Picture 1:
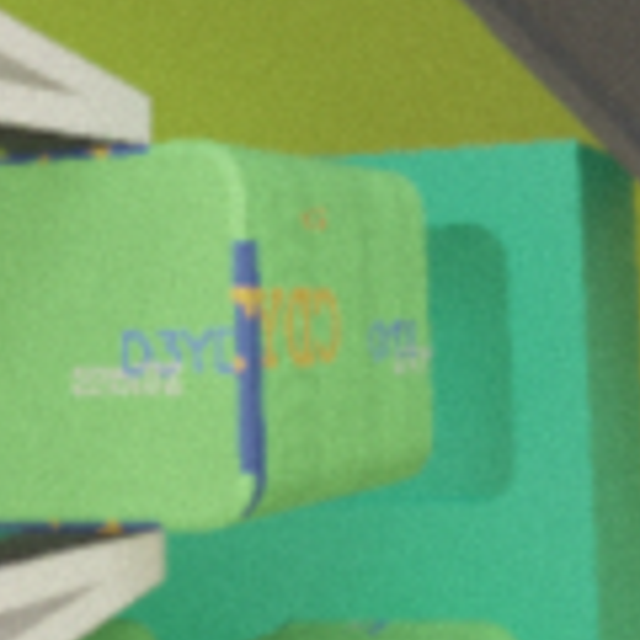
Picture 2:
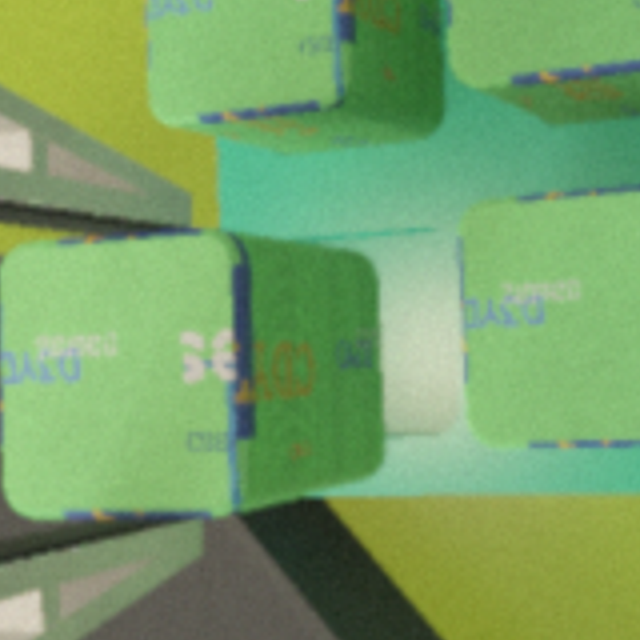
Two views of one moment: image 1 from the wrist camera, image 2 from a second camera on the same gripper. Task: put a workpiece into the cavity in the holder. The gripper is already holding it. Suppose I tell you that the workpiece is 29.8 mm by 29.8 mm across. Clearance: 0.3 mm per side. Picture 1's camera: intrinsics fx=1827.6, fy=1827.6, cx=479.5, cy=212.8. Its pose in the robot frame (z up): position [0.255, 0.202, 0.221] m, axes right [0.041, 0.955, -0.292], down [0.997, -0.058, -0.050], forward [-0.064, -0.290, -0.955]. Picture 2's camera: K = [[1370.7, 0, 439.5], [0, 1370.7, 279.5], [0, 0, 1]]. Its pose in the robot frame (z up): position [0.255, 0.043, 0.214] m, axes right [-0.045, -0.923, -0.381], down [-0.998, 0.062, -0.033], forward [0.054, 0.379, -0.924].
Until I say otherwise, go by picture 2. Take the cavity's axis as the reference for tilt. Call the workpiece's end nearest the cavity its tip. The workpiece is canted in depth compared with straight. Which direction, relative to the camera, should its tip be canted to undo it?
Toward the camera

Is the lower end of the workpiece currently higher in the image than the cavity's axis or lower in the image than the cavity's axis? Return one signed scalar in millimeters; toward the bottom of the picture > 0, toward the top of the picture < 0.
+4

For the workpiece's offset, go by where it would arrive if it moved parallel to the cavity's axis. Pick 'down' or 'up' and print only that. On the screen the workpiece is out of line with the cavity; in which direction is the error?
down

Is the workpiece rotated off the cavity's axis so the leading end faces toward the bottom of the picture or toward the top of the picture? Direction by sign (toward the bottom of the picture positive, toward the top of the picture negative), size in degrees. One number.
0

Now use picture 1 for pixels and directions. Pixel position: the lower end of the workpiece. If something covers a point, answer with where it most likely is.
[290, 330]

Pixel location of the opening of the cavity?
[380, 366]

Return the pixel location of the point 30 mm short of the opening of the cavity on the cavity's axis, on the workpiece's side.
[272, 375]

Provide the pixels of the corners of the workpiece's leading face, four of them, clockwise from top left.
[159, 196], [416, 178], [429, 471], [168, 475]

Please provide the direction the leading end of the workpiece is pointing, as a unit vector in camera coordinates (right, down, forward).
[0.34, 0.04, 0.94]

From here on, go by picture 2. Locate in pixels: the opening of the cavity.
[360, 335]

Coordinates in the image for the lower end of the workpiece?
[280, 368]

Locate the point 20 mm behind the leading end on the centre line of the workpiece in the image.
[204, 371]

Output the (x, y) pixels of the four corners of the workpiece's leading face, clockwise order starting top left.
[183, 268], [374, 254], [383, 474], [189, 476]

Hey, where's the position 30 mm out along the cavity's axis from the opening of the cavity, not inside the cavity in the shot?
[259, 336]

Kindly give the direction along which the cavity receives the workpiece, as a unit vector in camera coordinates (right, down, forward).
[0.38, 0.03, 0.92]

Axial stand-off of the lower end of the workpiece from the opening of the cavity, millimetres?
25 mm

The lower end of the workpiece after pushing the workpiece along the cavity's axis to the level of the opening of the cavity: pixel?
[362, 363]

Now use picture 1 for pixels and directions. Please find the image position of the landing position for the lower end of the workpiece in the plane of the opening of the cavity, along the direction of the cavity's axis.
[378, 327]

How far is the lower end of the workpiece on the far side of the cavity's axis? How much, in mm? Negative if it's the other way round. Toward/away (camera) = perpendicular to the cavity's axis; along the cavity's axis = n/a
0

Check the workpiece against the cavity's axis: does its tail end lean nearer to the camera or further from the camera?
further

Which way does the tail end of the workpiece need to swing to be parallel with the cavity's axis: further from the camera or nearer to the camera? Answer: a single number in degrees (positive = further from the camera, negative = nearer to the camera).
-3
